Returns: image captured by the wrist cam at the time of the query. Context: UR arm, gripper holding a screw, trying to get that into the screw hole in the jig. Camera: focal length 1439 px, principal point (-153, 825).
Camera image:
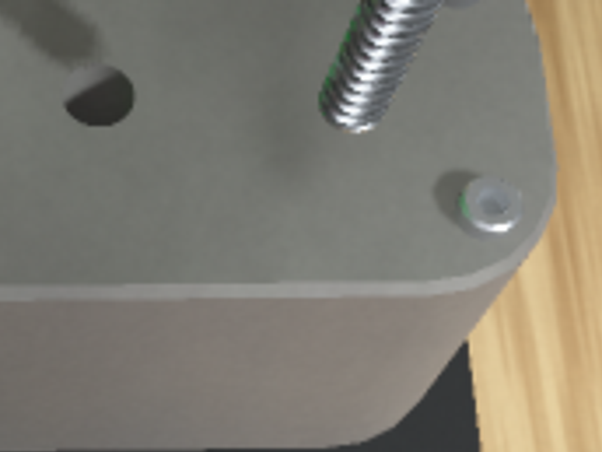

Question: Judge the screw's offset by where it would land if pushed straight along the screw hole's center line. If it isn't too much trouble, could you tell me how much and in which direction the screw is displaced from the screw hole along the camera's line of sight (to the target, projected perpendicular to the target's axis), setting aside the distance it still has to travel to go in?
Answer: 5 mm toward the camera
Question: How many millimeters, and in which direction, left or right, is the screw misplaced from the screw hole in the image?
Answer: 15 mm, right
